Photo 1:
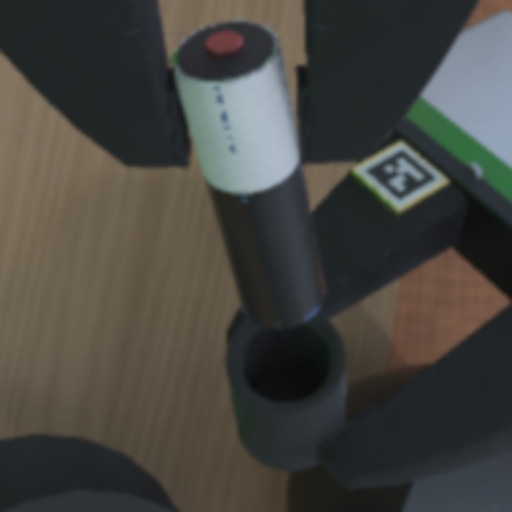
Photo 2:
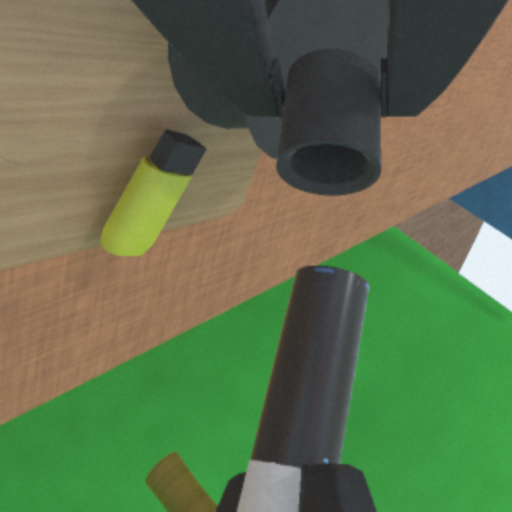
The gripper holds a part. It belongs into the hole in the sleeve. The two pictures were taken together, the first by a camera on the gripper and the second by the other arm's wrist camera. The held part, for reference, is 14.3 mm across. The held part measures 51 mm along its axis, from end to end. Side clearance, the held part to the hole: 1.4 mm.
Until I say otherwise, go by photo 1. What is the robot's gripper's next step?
Swing the part's tail end 6° to the right and 7° toward the viewer, pivoting on its tip. Move the part 2.0 mm away from the viewer. Then guide it straight in.
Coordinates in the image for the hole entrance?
(285, 357)
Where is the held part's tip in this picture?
(283, 296)
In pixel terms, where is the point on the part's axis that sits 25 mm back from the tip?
(257, 188)
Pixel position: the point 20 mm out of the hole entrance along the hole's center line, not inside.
(280, 298)
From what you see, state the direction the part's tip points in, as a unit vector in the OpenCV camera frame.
[0.13, 0.74, 0.66]
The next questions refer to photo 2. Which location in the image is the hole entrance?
(328, 170)
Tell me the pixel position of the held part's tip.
(332, 278)
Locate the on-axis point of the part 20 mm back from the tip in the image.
(309, 392)
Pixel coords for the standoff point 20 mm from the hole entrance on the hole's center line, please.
(323, 258)
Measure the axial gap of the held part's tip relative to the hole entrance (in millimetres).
23.7
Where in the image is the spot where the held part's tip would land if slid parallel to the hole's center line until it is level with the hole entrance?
(337, 172)
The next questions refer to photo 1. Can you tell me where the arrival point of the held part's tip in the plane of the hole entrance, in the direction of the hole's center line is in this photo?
(288, 366)
